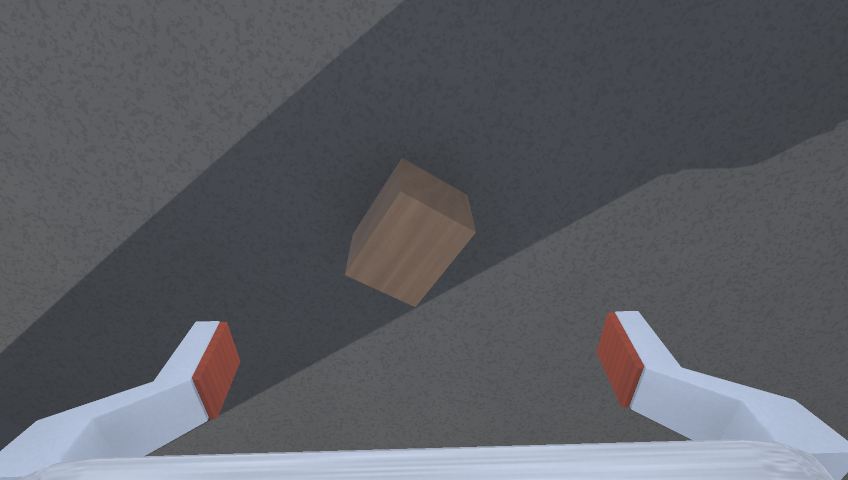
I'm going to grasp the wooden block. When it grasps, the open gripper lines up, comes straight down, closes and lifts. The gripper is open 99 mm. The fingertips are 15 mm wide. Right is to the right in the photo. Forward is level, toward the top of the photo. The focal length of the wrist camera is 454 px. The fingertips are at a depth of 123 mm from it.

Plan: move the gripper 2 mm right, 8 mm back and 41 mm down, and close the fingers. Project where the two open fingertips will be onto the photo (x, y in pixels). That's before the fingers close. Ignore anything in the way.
(283, 273) and (562, 267)

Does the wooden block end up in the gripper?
Yes.
